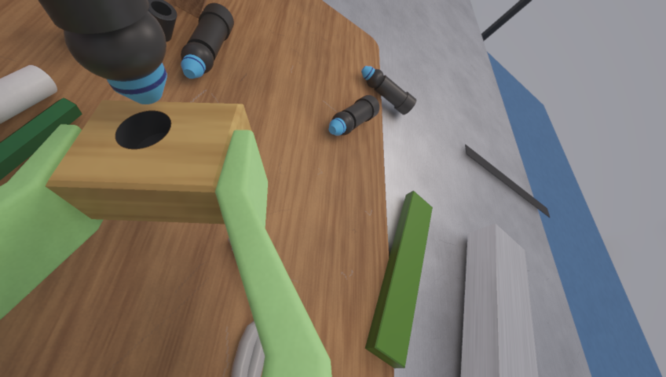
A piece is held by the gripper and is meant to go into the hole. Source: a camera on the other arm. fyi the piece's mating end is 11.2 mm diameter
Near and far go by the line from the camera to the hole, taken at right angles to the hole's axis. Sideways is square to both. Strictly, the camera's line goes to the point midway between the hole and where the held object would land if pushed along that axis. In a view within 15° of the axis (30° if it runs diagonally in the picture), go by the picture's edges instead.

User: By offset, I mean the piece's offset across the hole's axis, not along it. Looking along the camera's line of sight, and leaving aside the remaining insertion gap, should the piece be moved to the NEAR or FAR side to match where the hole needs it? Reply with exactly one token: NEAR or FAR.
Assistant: NEAR
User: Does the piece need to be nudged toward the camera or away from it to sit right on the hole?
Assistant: Toward it
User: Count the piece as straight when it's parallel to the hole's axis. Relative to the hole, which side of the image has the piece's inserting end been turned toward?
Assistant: Left
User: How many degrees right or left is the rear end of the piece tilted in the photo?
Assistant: 3° right.
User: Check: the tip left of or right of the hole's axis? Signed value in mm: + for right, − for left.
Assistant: +5.0
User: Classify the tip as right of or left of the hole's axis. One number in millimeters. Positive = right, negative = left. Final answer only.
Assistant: +5.0
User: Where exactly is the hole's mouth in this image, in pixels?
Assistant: (143,129)
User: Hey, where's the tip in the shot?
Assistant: (148,96)
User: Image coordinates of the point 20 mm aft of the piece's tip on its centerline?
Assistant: (99,4)
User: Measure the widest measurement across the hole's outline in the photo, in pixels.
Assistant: 59 px
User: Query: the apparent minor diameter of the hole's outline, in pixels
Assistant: 35 px
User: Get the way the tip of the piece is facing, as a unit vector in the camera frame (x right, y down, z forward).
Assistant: [-0.06, 0.56, 0.83]
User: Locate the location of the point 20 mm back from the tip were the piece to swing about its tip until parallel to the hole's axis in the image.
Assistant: (91,4)
